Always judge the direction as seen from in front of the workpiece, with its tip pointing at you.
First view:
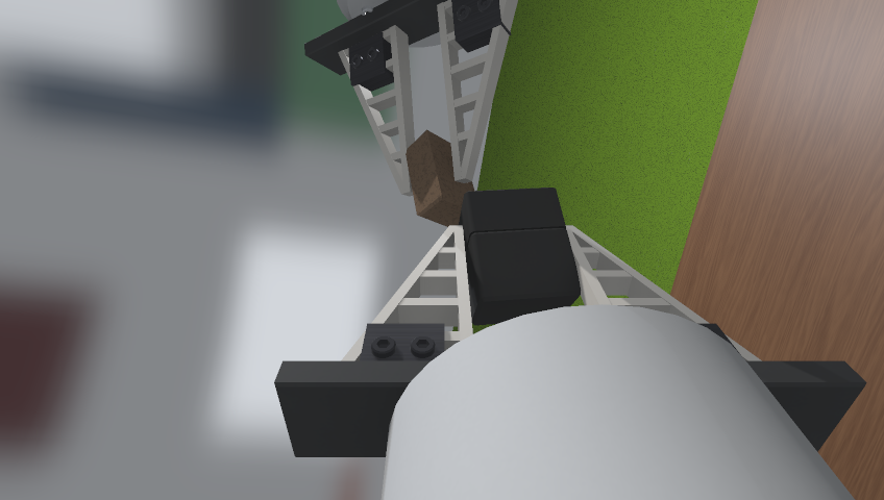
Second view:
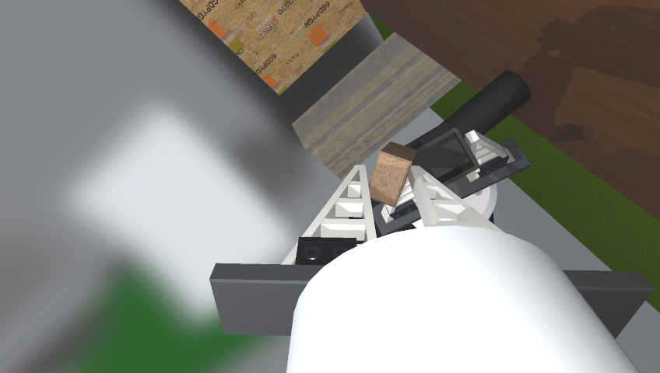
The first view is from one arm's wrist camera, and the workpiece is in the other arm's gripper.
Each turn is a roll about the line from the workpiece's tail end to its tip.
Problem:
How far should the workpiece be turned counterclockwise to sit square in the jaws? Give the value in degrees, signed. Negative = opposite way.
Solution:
-16
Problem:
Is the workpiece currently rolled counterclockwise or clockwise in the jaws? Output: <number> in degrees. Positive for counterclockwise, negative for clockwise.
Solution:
16
